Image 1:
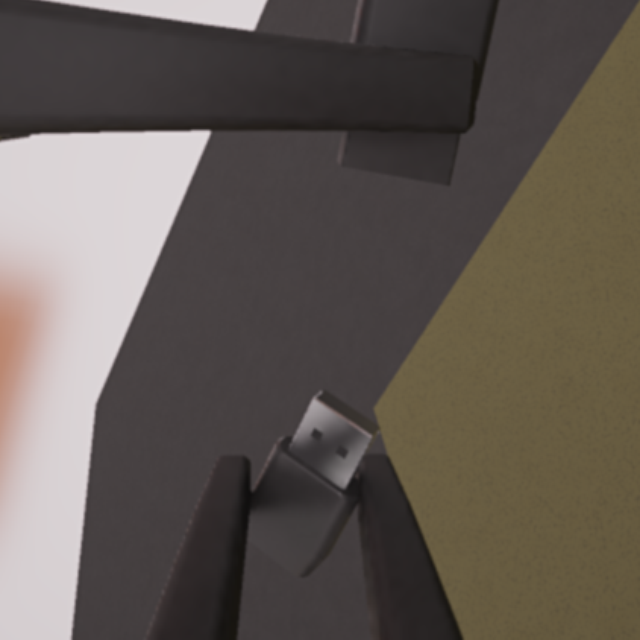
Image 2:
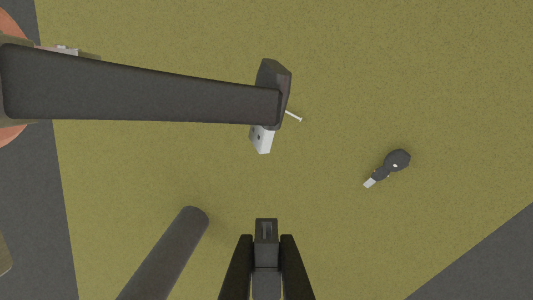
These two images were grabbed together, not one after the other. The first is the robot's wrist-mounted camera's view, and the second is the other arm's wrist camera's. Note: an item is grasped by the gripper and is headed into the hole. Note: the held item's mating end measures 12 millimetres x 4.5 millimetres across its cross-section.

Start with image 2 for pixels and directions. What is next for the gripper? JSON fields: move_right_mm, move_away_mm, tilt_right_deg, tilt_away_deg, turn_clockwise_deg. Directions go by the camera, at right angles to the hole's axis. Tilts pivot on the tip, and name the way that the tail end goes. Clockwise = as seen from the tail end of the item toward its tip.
{"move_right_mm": 3.2, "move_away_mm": -0.2, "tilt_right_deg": -12, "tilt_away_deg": 13, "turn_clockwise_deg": 26}
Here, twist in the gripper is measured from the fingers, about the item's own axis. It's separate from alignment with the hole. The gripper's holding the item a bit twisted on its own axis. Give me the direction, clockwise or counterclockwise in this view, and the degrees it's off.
Counterclockwise, 28°
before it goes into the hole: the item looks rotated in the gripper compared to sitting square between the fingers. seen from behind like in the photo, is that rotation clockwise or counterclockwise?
counterclockwise
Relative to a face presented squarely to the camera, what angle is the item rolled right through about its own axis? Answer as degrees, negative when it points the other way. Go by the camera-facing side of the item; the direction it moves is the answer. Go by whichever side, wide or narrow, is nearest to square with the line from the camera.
+30
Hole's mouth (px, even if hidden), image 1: (391, 173)
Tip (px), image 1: (347, 412)
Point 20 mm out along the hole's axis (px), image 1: (368, 288)
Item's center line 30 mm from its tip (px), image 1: (282, 539)
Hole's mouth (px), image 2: (266, 230)
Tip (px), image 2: (258, 145)
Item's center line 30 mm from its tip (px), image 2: (275, 73)
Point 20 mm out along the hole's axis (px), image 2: (266, 191)
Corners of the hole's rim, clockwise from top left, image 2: (261, 221), (271, 221), (271, 239), (261, 239)
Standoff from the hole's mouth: 41.2 mm
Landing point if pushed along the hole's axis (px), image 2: (259, 229)
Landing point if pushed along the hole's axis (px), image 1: (395, 175)
